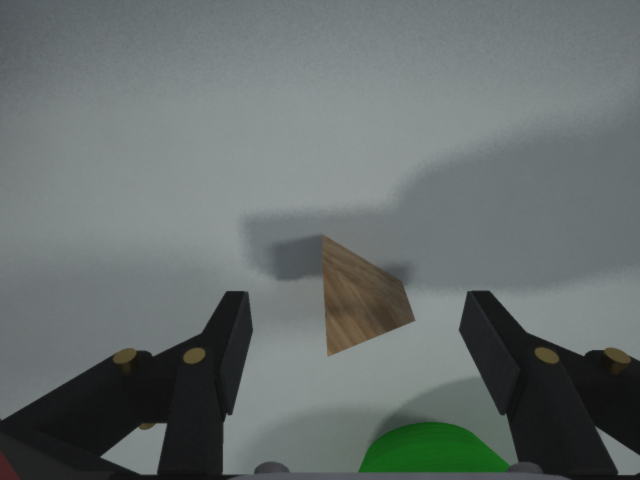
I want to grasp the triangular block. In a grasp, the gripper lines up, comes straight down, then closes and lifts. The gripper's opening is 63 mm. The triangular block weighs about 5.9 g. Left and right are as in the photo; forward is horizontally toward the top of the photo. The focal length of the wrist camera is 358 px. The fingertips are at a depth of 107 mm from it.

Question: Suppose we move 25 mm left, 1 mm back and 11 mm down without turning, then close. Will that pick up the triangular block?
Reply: No

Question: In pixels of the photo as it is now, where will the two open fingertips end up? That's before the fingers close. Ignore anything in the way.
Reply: [180, 292] and [373, 291]

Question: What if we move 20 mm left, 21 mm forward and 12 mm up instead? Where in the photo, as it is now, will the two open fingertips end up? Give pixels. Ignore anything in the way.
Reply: [151, 274] and [411, 274]
